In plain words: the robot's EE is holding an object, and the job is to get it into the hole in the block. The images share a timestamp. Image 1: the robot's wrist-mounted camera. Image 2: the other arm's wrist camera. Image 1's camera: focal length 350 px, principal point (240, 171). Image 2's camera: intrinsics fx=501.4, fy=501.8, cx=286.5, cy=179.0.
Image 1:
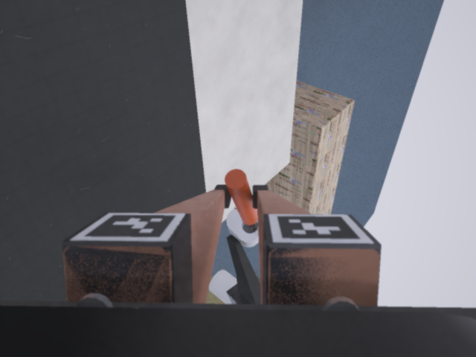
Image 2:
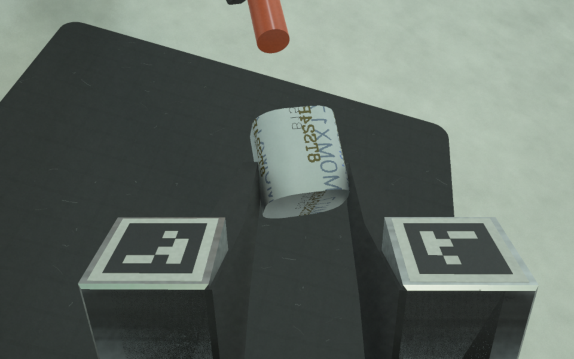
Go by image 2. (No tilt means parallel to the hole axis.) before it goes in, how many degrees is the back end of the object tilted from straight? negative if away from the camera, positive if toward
-10°
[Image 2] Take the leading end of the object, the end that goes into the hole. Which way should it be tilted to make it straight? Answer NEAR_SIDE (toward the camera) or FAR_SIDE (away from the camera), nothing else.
FAR_SIDE
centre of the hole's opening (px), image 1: (249, 225)
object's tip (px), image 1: (249, 216)
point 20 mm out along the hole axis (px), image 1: (249, 218)
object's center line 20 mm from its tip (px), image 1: (244, 202)
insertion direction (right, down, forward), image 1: [0.03, 0.34, 0.94]
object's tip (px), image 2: (273, 41)
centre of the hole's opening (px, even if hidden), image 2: (288, 121)
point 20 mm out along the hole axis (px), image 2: (276, 58)
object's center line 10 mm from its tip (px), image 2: (267, 16)
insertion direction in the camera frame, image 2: [0.17, 0.94, -0.29]
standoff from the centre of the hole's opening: 26 mm
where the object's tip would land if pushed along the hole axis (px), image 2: (288, 121)
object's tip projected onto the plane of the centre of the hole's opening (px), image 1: (249, 225)
